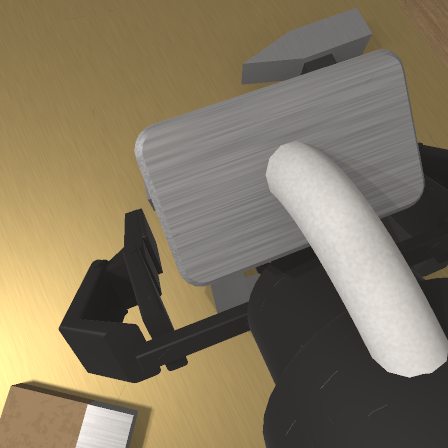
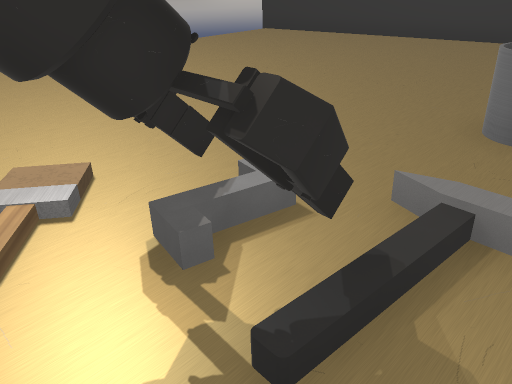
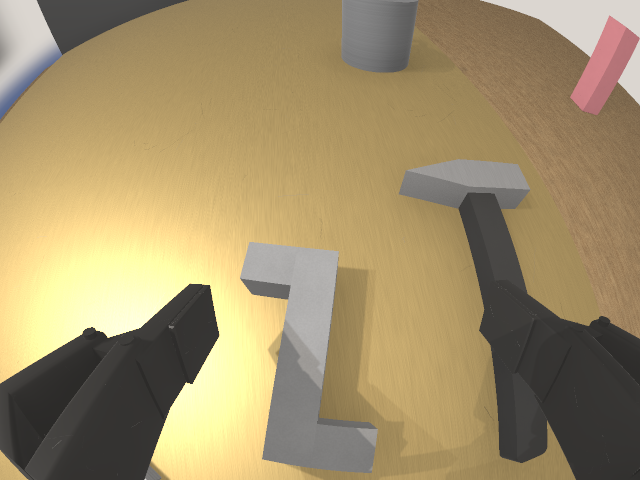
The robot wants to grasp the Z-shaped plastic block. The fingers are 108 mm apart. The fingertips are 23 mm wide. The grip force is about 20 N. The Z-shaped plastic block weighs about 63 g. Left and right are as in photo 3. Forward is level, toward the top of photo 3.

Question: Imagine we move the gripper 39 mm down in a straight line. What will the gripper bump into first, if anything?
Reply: The table
